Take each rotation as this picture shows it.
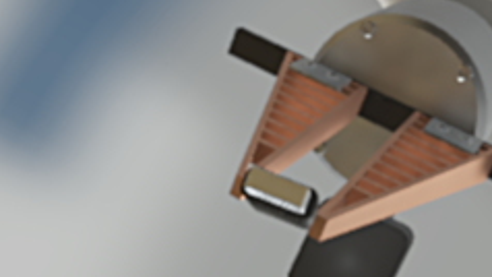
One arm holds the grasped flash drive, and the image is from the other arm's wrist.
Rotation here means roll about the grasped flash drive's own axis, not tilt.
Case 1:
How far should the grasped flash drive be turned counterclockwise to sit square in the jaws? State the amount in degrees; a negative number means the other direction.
-6

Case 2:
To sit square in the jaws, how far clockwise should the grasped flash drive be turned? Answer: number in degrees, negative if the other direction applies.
6
